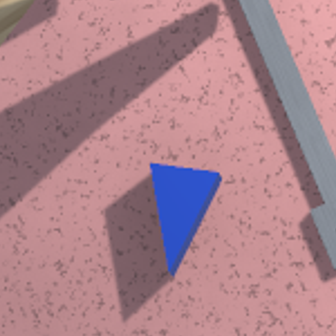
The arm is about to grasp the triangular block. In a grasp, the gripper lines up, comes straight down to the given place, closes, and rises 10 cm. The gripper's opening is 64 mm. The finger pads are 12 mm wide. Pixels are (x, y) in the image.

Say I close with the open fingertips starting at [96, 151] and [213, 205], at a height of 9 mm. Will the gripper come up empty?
No.
